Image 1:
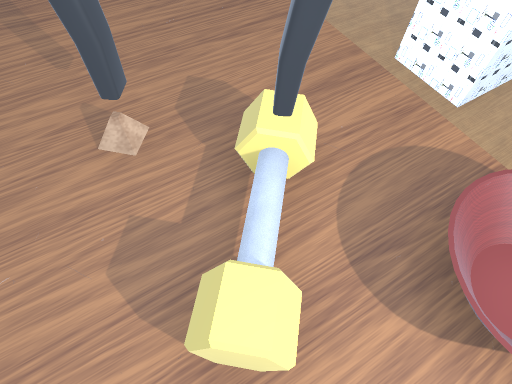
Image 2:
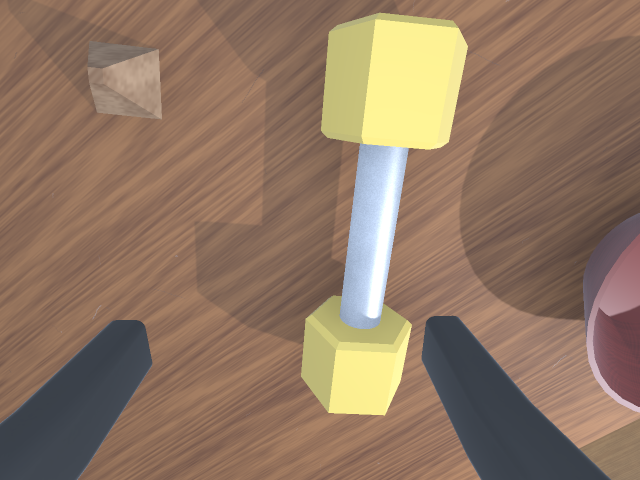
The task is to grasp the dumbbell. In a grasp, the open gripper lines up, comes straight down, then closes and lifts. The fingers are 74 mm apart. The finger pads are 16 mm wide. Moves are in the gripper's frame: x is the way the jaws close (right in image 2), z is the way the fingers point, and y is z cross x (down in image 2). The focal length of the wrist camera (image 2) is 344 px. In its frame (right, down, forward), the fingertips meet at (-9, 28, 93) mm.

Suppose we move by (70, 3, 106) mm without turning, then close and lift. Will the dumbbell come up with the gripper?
No.
